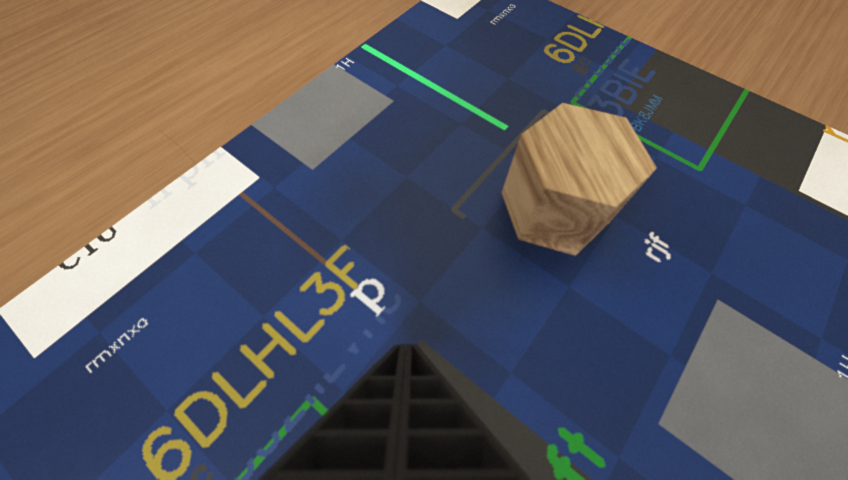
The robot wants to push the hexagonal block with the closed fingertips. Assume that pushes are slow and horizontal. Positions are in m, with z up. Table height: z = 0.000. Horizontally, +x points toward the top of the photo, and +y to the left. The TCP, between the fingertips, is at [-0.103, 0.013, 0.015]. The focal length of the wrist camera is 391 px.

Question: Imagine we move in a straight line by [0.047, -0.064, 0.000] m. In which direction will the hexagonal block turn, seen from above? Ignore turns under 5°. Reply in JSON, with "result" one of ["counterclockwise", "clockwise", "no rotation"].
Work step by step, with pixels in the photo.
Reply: The push goes from [406, 370] to [599, 224].
In the photo, it goes mostly right.
The center of mass is at [569, 182].
The push's line passes below the center of mass.
Pushing right, below the center of mass, turns it counterclockwise.
Answer: {"result": "counterclockwise"}
